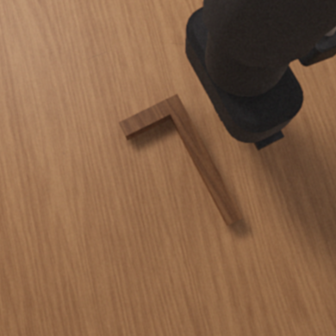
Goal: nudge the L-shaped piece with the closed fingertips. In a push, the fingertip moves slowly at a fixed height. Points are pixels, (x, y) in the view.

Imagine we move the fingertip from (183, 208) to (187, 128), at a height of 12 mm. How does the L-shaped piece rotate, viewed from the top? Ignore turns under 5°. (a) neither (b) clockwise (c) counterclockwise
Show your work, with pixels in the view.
In the view, it goes mostly up.
The center of mass is at (186, 148).
The push's line passes through the center of mass.
Pushing up, through the center of mass, slides it with almost no turn.
Answer: a
